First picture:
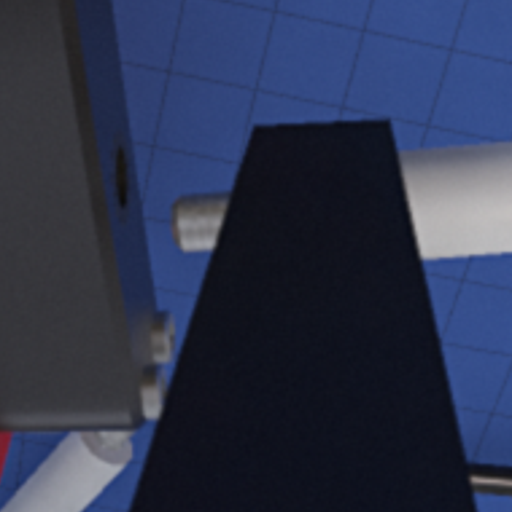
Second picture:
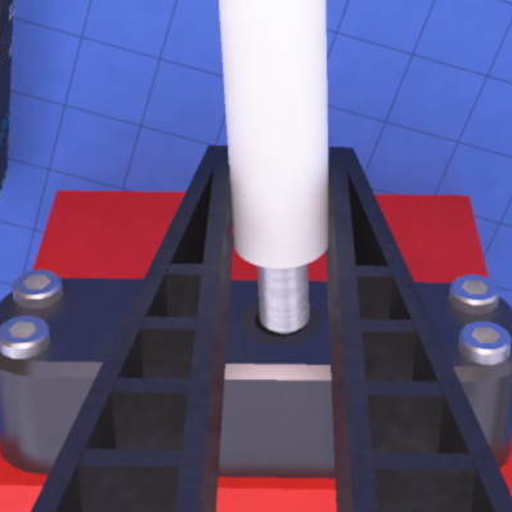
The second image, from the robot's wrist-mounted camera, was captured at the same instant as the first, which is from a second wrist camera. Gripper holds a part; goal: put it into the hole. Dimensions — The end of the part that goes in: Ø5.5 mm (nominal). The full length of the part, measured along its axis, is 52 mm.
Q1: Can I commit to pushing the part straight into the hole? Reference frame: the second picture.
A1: Not yet. Swing the part's back end 2 deg right, pivoting on its tip. Shift the part 8.3 mm to the far side. Then slide it straight in.
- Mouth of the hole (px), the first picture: (121, 177)
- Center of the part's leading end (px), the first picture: (174, 224)
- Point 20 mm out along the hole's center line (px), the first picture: (322, 168)
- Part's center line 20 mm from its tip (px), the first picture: (387, 207)
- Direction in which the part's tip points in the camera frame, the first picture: [-0.99, 0.08, 0.06]
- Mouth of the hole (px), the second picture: (280, 320)
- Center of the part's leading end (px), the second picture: (284, 322)
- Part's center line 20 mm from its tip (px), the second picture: (278, 168)
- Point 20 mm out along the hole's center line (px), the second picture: (282, 177)
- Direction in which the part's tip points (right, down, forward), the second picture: [0.03, 0.86, 0.51]
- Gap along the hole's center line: 6.1 mm
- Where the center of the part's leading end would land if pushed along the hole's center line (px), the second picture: (284, 365)
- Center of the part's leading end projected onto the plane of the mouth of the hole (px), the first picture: (110, 227)
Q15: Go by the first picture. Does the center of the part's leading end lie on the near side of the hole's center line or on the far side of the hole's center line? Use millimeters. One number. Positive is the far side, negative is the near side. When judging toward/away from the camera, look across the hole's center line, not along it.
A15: -6.8
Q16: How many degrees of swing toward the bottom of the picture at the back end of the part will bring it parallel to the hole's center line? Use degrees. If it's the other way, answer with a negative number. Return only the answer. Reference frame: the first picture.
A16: 2
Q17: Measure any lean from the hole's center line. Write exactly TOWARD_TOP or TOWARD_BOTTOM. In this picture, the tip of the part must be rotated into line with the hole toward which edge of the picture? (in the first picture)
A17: TOWARD_TOP
